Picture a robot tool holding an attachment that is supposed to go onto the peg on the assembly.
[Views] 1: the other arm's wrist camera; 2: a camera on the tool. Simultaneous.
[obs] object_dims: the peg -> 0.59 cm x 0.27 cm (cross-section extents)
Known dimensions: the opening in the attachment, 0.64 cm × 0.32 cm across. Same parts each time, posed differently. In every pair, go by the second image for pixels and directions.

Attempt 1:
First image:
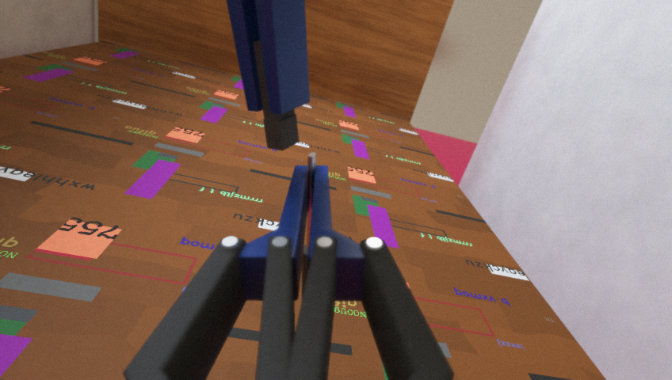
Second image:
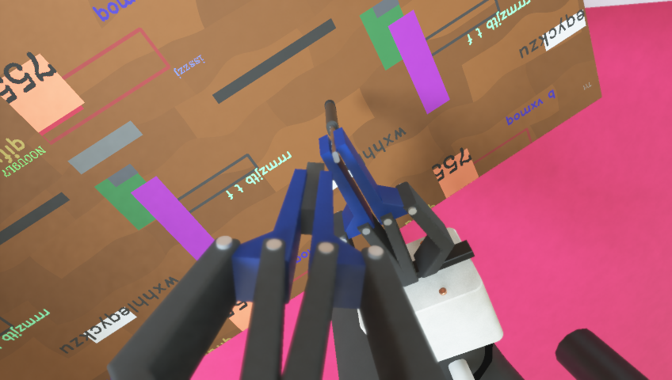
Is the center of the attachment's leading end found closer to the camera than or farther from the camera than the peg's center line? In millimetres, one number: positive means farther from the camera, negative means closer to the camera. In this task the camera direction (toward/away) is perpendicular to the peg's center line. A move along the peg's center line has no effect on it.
6.0
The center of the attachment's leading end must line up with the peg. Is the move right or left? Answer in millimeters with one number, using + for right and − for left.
10.2
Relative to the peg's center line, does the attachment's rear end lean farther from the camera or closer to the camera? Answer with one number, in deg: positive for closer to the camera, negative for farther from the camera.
-5
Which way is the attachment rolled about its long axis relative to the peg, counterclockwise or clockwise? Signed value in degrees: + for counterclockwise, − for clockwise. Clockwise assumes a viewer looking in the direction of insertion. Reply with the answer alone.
-20
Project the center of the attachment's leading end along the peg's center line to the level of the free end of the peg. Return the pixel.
(315, 169)
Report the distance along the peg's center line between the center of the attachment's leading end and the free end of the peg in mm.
3.9 mm

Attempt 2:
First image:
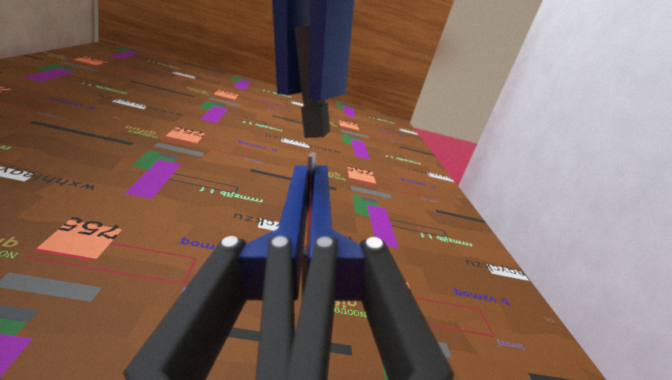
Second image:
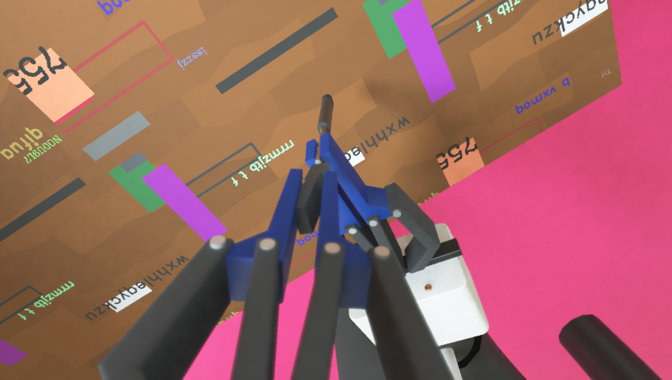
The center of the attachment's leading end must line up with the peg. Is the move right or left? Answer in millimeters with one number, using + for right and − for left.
-2.5
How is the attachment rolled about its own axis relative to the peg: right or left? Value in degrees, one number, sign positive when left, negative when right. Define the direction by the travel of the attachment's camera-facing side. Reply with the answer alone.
-2
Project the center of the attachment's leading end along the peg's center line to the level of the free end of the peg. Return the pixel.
(323, 165)
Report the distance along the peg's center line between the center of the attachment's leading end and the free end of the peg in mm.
8.9 mm

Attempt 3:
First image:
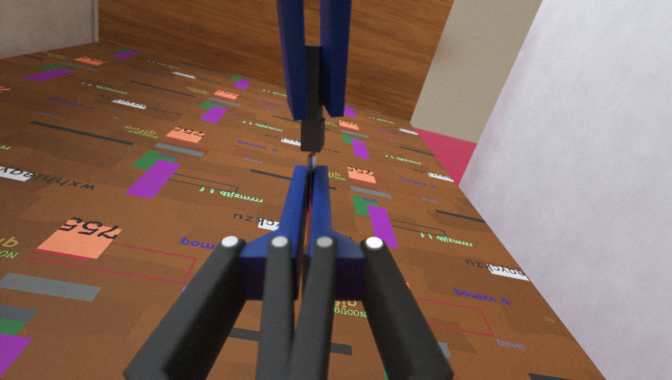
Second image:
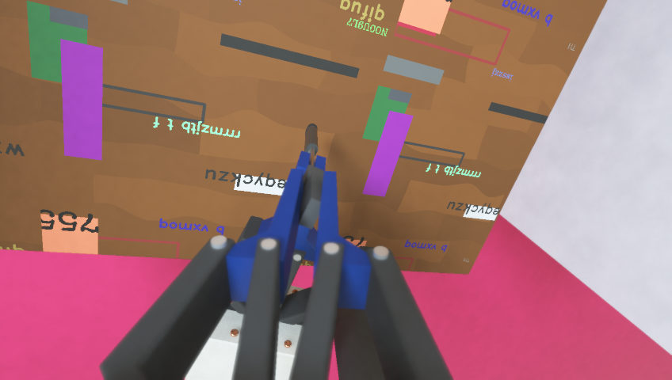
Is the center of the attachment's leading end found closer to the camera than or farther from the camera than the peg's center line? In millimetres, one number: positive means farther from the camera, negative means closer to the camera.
-1.3
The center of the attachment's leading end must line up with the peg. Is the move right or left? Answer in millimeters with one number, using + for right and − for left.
-0.5
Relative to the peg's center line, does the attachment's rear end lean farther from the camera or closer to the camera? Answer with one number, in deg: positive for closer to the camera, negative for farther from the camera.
0
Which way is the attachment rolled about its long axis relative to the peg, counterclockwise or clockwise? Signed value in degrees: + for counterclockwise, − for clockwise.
3
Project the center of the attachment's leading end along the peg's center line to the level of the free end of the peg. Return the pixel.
(311, 175)
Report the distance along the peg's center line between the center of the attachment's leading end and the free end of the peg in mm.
2.5 mm

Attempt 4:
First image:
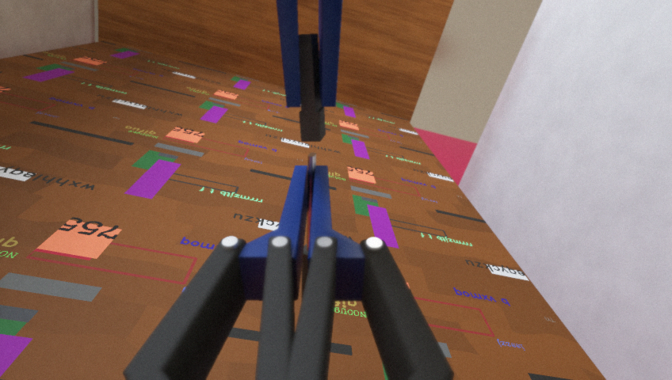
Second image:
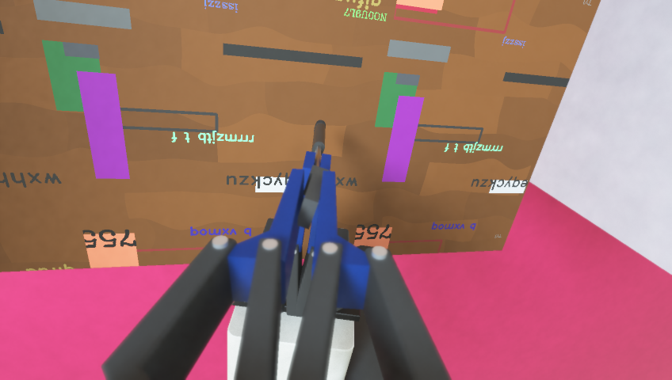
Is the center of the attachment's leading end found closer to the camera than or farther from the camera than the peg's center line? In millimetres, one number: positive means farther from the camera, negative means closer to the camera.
-2.7
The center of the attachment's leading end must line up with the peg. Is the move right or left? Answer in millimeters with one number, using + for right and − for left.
-0.7
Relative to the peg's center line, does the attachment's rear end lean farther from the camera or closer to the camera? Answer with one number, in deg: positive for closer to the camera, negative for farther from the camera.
1
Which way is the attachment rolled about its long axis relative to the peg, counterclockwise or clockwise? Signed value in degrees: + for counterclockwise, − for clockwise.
1
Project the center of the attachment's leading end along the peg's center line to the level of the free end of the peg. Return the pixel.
(317, 172)
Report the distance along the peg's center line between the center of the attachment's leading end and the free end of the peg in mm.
6.3 mm
